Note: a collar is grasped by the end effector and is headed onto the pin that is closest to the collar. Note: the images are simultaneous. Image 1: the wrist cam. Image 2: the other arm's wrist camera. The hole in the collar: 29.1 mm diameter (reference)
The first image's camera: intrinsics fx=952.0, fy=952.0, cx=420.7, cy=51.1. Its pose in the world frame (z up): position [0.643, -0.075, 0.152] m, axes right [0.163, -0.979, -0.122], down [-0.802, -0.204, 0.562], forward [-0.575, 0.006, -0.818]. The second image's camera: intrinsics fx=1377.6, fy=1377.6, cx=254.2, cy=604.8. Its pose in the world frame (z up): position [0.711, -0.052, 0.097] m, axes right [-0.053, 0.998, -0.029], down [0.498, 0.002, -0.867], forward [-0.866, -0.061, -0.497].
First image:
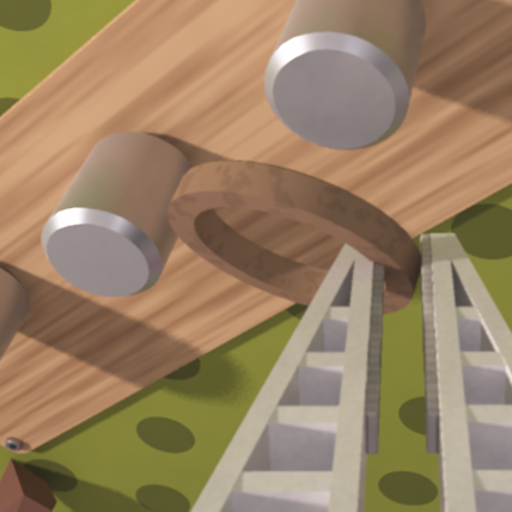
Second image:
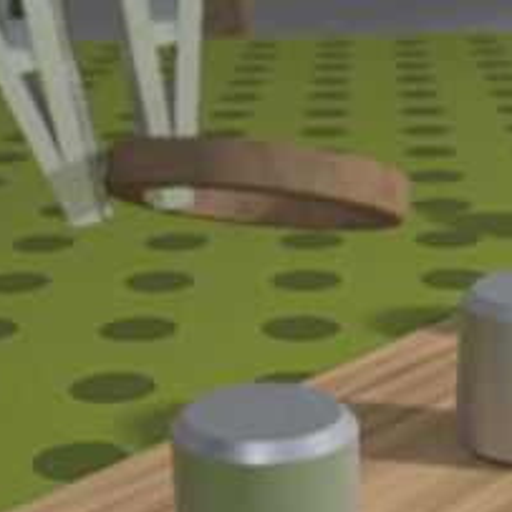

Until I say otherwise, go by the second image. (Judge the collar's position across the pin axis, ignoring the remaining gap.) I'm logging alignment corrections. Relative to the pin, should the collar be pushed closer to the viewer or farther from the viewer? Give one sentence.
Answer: It should be pushed closer to the viewer.

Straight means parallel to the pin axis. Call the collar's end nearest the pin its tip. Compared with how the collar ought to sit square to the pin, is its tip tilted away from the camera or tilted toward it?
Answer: Toward it

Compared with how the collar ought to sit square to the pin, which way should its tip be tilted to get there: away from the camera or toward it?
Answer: Away from the camera

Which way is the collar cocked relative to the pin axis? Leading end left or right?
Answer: Left

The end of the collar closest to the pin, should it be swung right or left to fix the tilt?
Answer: It should be swung right.
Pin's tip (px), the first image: (333, 100)
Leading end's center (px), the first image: (301, 227)
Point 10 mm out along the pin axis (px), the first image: (321, 139)
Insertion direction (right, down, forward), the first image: [0.12, -0.56, 0.82]
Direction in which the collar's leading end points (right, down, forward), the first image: [0.28, -0.79, 0.55]
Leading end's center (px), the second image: (254, 208)
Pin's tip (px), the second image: (263, 410)
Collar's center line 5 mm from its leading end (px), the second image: (258, 167)
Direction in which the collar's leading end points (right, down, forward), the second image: [-0.10, 0.98, 0.16]
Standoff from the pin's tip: 24.9 mm
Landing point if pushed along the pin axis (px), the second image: (259, 398)
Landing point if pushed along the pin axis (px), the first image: (334, 121)

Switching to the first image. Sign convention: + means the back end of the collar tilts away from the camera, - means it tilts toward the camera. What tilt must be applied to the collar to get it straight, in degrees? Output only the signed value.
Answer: -22

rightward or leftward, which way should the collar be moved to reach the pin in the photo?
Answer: leftward

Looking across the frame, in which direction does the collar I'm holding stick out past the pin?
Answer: To the right.

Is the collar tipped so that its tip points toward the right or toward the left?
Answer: Its tip points toward the right.

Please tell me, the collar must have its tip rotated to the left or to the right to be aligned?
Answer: To the left.
